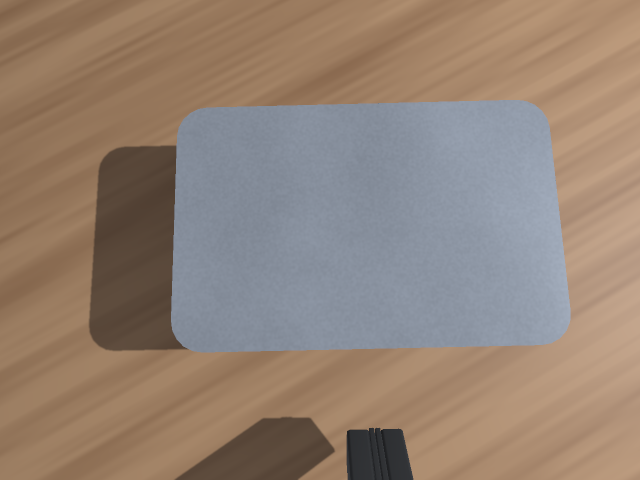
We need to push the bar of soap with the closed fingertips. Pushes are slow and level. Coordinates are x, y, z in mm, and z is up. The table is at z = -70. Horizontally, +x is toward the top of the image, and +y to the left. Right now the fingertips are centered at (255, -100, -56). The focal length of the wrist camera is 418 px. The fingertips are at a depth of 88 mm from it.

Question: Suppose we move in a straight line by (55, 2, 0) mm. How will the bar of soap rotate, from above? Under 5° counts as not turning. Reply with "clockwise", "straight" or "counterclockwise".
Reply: straight

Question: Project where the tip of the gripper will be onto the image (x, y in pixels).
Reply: (360, 191)
